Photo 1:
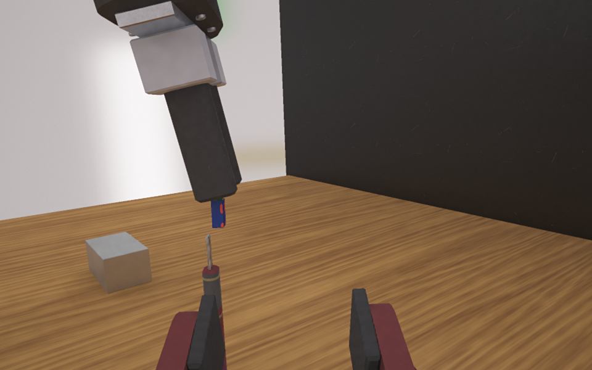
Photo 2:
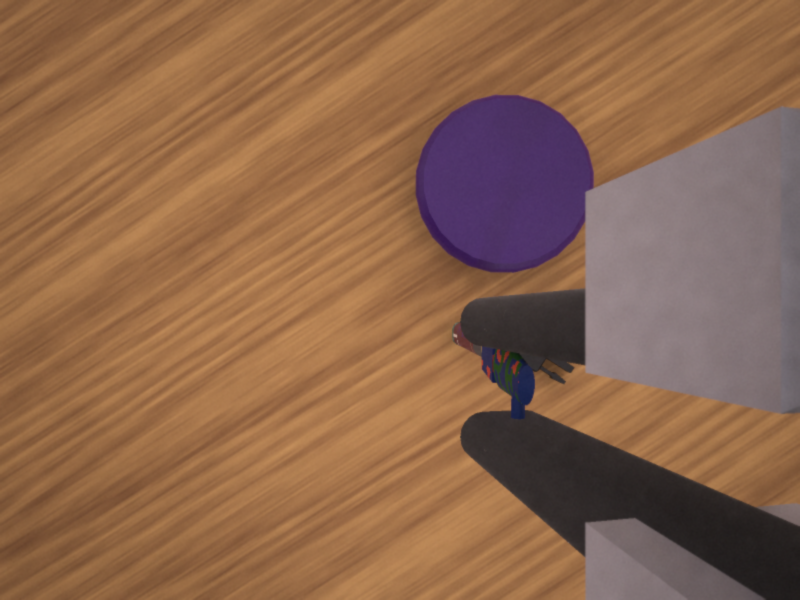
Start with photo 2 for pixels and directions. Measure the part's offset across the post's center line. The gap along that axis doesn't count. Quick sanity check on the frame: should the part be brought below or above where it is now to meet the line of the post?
Above
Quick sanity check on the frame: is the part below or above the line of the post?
Below
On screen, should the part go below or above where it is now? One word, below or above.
above
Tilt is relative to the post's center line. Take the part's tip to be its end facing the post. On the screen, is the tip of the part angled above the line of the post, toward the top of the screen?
Yes
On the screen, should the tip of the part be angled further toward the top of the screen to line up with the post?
No
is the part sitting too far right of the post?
no
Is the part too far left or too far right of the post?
left
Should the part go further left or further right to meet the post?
right
